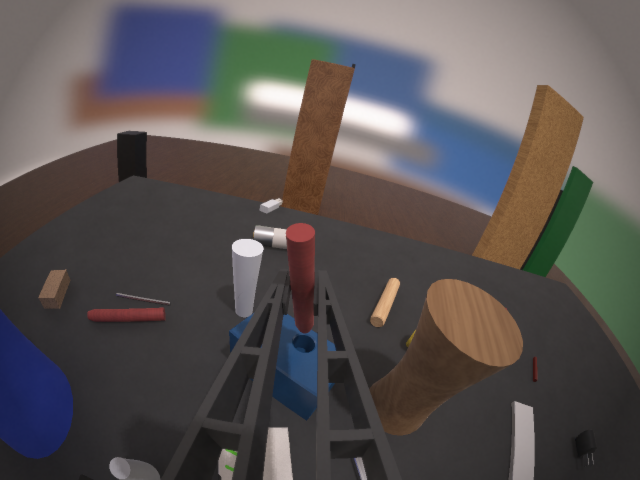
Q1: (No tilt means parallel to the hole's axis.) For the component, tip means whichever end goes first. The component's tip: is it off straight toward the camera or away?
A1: Away, by 14°.

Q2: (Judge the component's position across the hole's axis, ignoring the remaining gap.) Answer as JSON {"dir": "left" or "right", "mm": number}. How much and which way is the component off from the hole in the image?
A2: {"dir": "left", "mm": 2.5}

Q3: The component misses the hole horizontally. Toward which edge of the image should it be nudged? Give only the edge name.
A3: right

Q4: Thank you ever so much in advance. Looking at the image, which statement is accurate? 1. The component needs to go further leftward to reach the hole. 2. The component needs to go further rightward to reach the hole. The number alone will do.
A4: 2

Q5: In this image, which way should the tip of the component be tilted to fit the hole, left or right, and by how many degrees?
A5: Left, 9 degrees

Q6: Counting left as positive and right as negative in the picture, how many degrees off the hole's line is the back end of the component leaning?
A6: 9°

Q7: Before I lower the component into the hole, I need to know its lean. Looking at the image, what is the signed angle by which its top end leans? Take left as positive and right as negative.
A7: 9°
